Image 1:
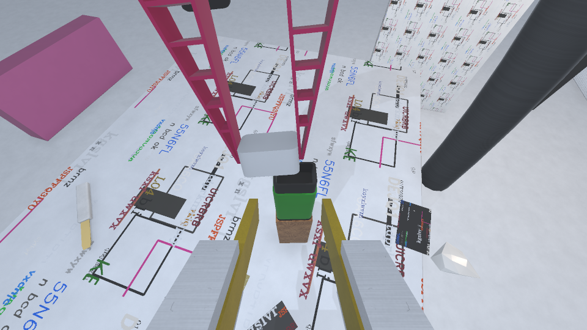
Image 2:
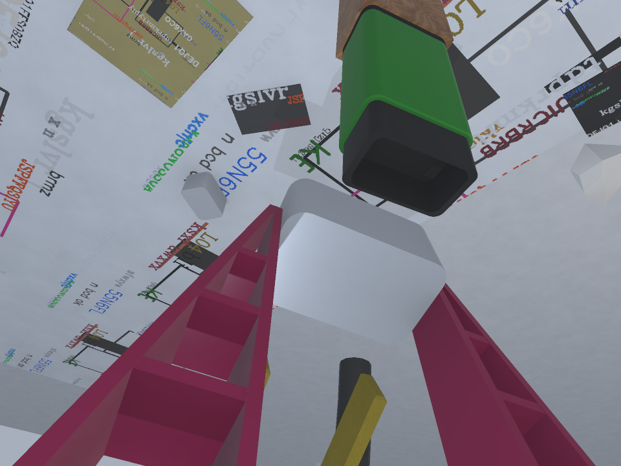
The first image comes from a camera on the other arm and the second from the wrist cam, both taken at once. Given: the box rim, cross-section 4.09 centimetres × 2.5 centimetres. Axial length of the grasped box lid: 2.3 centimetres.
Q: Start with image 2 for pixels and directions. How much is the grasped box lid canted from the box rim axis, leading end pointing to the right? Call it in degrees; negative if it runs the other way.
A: -7
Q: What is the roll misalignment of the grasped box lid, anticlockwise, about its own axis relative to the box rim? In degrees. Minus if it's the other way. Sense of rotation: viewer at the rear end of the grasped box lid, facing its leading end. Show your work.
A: Across its leading end, its midline runs from [276, 214] to [408, 265]
Matched to the box rim, that would run from [276, 214] to [408, 265]
So it's rolled about 0°
Final answer: 0
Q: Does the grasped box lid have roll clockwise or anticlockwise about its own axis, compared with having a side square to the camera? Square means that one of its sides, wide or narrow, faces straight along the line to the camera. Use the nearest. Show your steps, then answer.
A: Across its leading end, its midline runs from [276, 214] to [408, 265]
Square to the camera, that would run from [273, 251] to [418, 230]
So it's rolled about 33° clockwise
Final answer: Clockwise
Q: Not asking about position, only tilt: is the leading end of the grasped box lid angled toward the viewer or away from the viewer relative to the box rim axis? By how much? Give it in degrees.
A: Away, 20 degrees
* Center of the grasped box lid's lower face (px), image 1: [272, 165]
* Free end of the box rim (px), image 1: [294, 173]
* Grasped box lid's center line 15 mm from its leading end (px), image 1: [269, 149]
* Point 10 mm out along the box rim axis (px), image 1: [295, 167]
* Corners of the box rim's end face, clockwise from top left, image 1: [273, 162], [315, 161], [317, 184], [273, 185]
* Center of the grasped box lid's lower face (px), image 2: [344, 240]
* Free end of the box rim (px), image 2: [408, 178]
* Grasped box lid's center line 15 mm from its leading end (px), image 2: [348, 267]
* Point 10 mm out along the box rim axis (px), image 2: [411, 198]
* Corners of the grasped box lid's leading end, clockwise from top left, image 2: [295, 172], [432, 229], [386, 299], [259, 252]
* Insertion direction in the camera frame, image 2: [0.07, -0.75, 0.65]
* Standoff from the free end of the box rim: 28.3 mm
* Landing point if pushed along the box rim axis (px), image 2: [346, 177]
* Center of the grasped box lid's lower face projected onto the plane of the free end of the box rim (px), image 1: [274, 182]
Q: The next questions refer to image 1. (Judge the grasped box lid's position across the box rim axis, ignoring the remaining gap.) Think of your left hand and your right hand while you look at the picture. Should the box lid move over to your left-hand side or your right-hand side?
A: It should move over to the right-hand side.
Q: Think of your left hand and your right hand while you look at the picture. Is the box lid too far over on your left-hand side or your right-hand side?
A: It's too far over on the left-hand side.
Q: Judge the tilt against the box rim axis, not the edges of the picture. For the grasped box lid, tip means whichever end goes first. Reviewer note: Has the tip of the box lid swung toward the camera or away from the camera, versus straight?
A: The tip has swung 21° toward the camera.
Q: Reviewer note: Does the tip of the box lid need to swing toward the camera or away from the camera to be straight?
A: The tip needs to swing 21° away from the camera.
